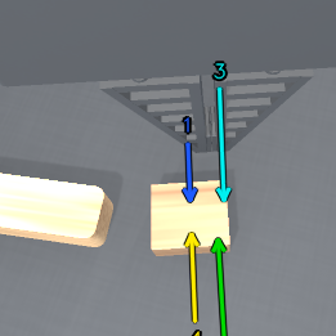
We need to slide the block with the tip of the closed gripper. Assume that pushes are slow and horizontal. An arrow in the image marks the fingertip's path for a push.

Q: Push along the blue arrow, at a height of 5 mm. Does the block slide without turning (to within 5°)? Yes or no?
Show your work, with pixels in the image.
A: The push goes from (187, 144) to (190, 200).
In the image, it goes mostly down.
The center of mass is at (190, 218).
The push's line passes through the center of mass.
Pushing down, through the center of mass, slides it with almost no turn.
Answer: Yes
